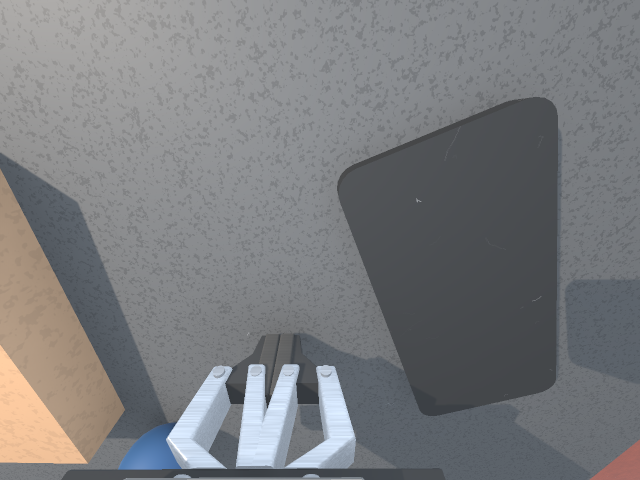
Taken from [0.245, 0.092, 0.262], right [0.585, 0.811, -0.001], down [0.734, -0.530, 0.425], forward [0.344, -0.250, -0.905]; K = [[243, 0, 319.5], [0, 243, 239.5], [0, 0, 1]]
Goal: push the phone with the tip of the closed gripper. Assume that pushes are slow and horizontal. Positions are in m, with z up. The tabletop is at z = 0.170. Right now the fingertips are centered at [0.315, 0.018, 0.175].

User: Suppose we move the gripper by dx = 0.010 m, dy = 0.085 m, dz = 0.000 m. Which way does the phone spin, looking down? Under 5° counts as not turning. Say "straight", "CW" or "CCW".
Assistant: CW

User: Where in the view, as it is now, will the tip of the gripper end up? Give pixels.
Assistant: [449, 275]

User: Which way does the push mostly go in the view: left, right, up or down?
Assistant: right

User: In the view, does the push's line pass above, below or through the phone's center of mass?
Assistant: Above it

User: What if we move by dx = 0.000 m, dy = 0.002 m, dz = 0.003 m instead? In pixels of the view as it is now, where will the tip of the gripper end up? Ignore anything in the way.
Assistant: [283, 349]

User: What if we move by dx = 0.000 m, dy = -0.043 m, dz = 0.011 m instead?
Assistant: [212, 399]

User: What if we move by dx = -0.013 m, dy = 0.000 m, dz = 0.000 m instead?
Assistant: [264, 329]
